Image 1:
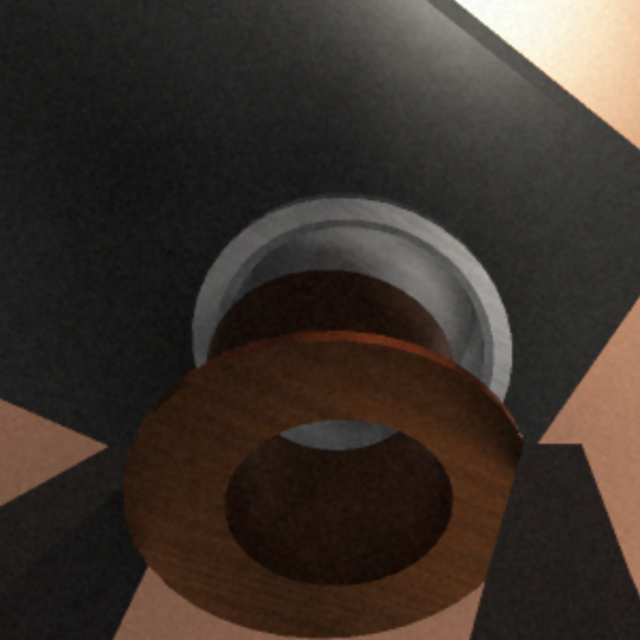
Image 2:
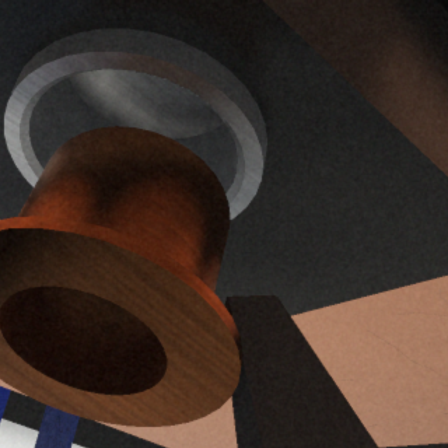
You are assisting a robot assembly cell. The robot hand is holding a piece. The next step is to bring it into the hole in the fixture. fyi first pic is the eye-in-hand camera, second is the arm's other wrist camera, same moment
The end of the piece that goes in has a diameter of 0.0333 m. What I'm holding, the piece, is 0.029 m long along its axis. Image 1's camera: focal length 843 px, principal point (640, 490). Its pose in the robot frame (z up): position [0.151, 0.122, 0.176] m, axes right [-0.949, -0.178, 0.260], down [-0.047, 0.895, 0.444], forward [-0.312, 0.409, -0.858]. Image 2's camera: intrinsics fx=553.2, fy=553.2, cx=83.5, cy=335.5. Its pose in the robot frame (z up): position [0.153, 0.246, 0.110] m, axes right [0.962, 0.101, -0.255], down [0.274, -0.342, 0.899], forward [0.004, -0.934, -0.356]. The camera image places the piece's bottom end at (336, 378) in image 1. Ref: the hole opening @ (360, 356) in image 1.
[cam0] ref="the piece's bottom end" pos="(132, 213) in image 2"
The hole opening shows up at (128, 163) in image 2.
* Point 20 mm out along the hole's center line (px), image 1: (357, 402)
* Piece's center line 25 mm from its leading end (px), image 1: (342, 487)
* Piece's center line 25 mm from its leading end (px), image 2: (89, 324)
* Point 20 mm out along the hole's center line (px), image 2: (101, 257)
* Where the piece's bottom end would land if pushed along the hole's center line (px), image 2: (144, 166)
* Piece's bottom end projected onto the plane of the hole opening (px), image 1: (340, 356)
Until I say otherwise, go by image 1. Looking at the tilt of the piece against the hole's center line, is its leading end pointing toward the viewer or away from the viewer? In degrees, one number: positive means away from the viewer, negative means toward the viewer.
-12
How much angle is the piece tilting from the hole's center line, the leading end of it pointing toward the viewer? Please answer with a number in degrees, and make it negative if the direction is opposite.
12
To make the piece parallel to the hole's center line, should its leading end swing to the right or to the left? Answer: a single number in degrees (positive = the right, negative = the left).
5
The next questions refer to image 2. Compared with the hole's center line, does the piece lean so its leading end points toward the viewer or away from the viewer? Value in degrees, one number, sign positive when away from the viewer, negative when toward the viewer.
12
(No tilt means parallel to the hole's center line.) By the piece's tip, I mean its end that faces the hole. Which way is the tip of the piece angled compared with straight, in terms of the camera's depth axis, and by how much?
Away from the camera, 12°
